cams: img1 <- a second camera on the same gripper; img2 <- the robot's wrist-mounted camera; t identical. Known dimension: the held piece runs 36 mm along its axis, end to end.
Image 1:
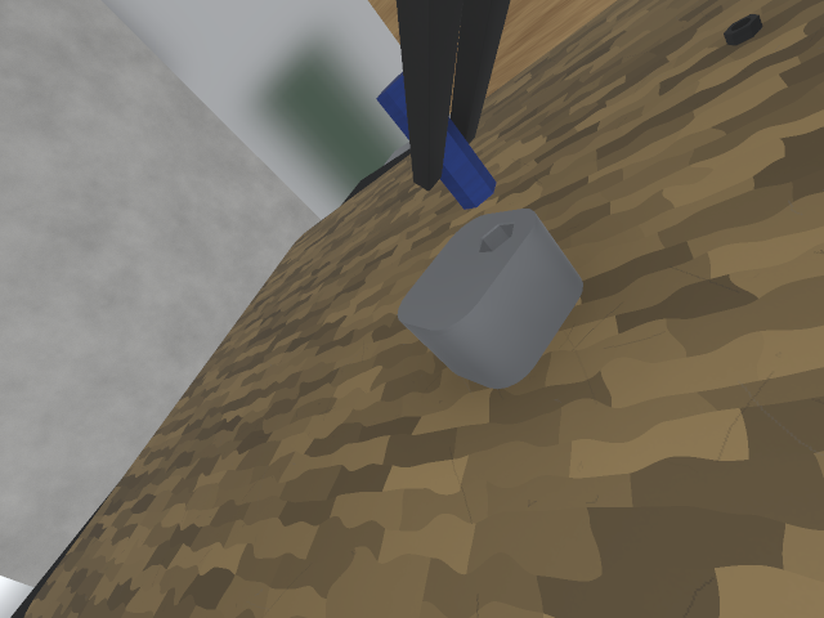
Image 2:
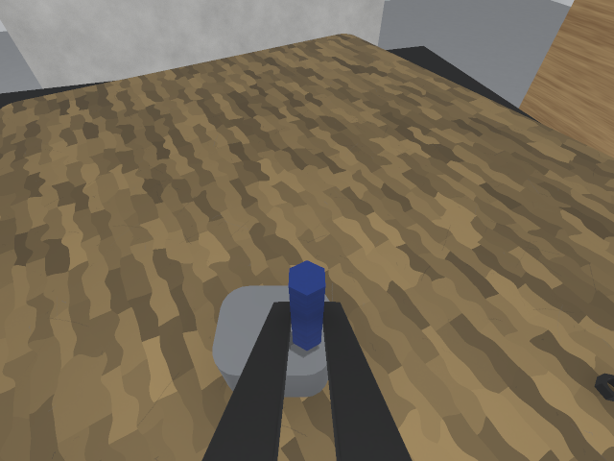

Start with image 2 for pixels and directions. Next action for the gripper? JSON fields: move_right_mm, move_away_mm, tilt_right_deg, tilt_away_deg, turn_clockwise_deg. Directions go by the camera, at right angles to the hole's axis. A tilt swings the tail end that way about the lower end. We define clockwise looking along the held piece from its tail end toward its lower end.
{"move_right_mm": -1.3, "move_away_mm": 4.4, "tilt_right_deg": 0, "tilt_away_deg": 0, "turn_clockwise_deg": 0}

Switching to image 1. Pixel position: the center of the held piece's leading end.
[480, 196]

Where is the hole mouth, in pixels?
[495, 237]

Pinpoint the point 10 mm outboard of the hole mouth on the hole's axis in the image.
[476, 212]

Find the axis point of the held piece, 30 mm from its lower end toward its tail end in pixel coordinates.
[410, 104]

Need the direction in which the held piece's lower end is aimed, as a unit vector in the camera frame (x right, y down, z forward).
[0.64, 0.64, 0.43]

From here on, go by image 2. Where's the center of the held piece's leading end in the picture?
[306, 335]

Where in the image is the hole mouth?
[303, 339]

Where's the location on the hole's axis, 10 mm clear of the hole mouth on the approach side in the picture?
[303, 328]

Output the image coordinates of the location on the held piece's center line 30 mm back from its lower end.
[306, 290]

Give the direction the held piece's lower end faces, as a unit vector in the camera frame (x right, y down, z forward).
[0.00, 0.67, 0.74]

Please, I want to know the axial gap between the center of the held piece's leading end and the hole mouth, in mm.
14.2 mm

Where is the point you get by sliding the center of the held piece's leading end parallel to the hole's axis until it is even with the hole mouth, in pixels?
[306, 350]

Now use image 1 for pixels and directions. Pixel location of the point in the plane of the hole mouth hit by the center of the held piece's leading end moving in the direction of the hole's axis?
[508, 232]

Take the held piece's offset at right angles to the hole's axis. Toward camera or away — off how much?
2.9 mm toward the camera.
